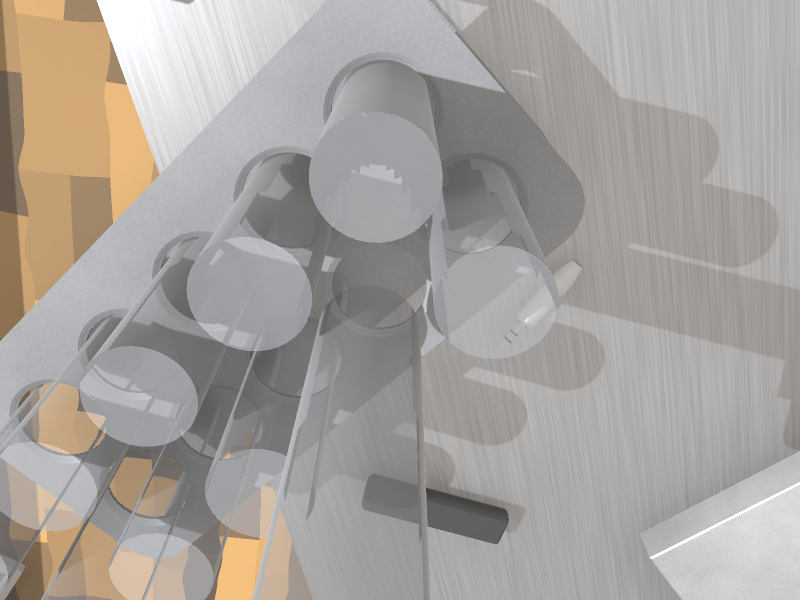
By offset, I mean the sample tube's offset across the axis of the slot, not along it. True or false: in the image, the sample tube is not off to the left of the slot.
False
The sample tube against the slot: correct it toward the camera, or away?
away
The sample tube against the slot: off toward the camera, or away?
toward the camera
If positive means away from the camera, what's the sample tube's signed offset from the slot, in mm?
-3 mm
